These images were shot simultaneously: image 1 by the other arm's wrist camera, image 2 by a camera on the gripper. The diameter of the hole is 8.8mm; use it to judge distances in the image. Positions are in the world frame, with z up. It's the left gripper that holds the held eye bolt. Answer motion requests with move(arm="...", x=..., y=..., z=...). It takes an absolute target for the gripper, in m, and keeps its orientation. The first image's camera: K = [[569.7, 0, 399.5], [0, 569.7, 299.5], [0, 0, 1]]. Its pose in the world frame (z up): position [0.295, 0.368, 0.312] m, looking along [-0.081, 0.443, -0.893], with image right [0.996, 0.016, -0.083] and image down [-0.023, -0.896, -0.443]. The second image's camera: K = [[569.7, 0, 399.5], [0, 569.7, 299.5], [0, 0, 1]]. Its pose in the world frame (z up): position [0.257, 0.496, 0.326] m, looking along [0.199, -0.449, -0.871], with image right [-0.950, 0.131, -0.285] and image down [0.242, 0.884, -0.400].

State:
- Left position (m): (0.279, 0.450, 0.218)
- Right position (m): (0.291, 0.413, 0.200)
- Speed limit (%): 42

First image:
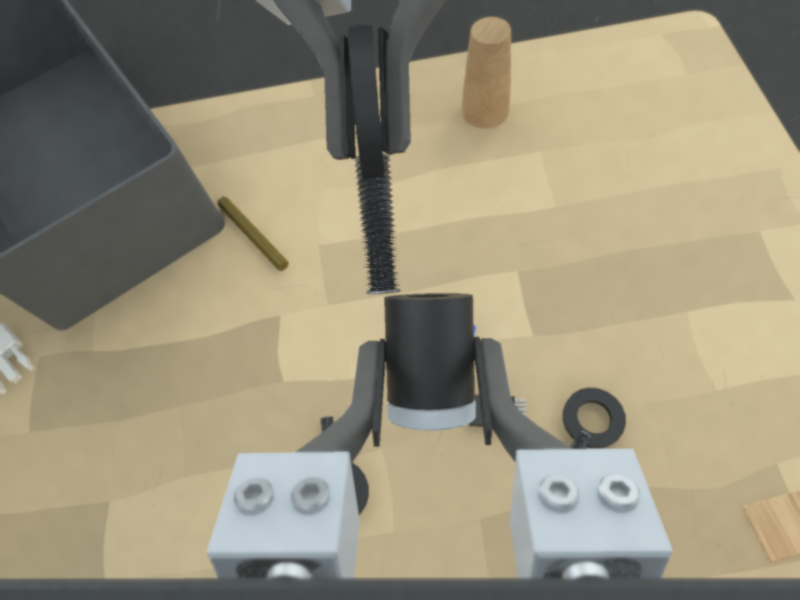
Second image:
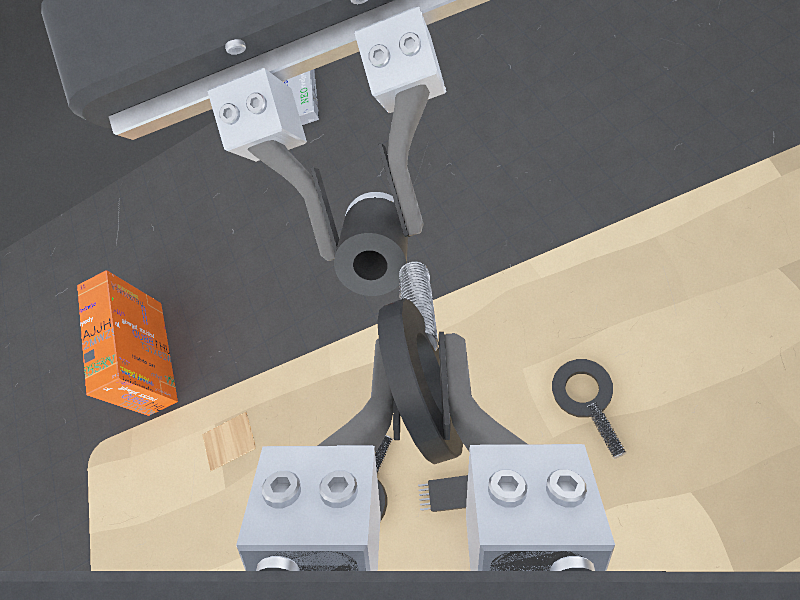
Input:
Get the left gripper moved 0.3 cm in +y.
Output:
move(arm="left", x=0.279, y=0.453, z=0.218)
